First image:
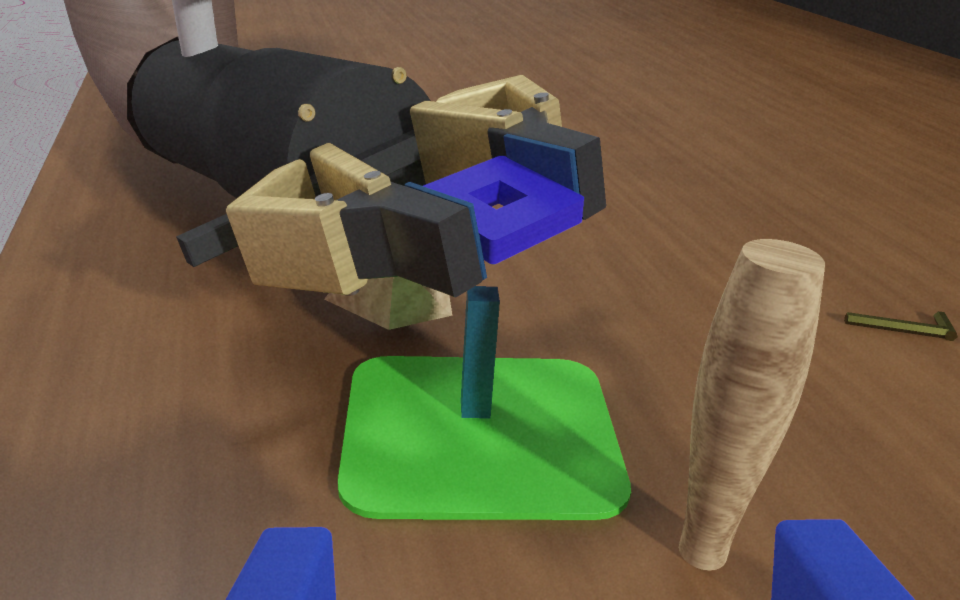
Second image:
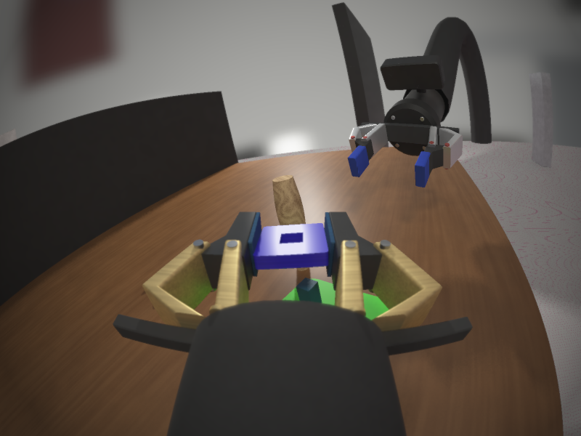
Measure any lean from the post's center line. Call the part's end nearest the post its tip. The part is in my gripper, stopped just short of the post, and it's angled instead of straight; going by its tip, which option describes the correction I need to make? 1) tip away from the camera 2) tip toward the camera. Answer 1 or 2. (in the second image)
1
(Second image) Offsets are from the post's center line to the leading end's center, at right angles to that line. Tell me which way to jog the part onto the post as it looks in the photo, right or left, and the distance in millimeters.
Right, 3 millimeters
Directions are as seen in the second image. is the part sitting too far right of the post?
no
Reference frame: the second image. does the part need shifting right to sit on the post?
yes
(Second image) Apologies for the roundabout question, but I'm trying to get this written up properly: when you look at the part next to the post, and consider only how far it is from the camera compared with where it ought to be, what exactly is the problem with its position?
It's too far from the camera
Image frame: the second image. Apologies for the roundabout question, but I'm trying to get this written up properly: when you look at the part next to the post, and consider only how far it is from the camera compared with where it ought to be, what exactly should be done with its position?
Move it closer to the camera
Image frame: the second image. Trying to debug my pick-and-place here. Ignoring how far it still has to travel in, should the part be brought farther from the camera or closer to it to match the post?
Closer
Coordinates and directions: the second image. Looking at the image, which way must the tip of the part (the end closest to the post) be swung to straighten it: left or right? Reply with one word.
right
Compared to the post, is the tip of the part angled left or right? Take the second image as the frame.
Left.
